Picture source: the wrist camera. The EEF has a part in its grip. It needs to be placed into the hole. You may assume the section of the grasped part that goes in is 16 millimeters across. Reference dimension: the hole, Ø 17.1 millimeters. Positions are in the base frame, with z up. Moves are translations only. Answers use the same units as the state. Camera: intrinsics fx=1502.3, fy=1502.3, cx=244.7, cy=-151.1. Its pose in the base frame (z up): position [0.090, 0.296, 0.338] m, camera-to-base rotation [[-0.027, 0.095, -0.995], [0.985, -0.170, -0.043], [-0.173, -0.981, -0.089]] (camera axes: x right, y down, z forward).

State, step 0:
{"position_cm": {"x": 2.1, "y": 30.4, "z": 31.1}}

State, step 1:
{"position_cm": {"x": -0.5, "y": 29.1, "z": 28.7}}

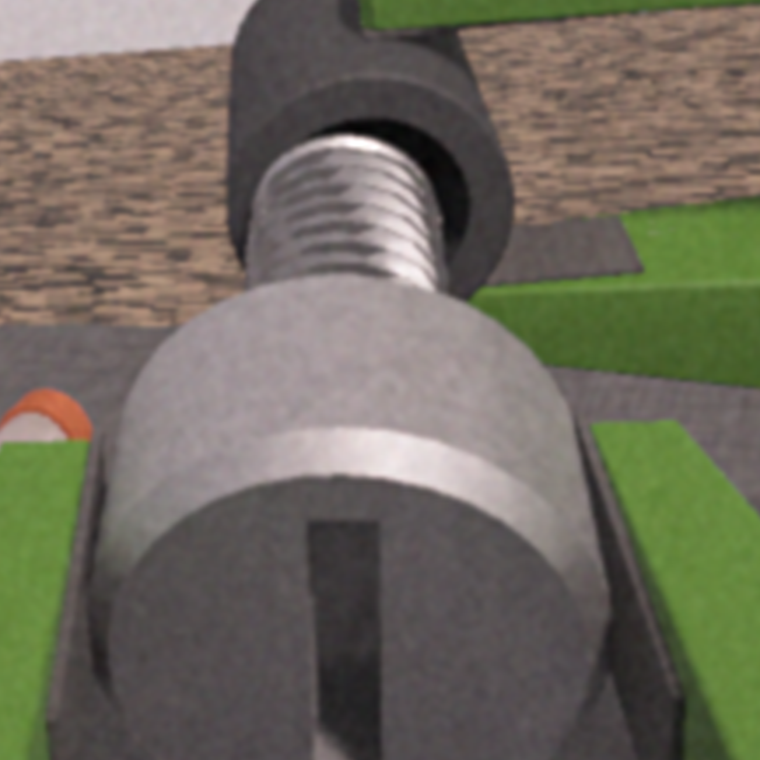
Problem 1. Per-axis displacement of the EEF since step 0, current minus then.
{"x": -2.6, "y": -1.3, "z": -2.4}
